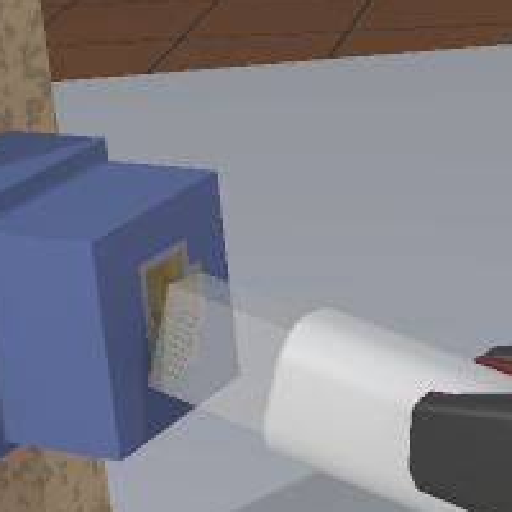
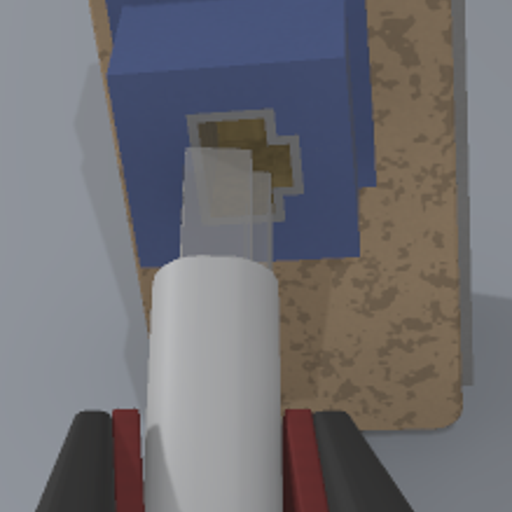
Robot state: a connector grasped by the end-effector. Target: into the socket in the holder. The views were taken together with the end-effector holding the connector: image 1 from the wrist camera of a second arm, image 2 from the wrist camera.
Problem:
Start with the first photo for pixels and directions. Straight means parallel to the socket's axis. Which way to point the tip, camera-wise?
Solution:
Away from the camera.

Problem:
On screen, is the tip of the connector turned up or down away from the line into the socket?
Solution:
up

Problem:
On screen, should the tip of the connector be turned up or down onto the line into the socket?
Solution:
down

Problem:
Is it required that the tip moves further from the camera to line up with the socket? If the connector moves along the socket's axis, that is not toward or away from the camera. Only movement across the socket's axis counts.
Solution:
Yes

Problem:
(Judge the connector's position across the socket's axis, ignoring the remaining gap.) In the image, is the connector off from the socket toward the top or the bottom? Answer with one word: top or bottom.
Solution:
bottom

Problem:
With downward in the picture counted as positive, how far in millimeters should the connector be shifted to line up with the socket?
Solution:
-2 mm

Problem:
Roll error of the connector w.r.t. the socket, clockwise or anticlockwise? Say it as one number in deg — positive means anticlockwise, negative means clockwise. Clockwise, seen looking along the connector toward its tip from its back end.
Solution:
-10

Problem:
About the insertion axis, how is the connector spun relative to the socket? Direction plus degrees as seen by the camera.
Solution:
CW 10°

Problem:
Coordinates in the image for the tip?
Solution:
(172, 328)

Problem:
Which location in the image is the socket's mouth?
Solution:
(169, 313)

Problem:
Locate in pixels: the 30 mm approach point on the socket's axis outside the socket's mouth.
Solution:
(420, 345)

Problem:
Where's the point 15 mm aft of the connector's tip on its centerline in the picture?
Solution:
(295, 377)

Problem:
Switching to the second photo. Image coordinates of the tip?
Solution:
(215, 184)

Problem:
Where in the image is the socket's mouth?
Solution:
(236, 168)

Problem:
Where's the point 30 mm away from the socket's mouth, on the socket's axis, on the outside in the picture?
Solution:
(219, 358)

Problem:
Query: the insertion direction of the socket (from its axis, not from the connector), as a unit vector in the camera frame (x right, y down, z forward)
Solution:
[0.12, -0.58, 0.80]

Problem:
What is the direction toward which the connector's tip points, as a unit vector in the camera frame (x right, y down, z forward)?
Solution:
[0.06, -0.77, 0.64]

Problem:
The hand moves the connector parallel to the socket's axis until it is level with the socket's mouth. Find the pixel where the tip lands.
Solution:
(216, 175)

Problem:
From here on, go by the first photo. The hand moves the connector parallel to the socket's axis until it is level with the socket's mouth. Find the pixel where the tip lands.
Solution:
(159, 326)
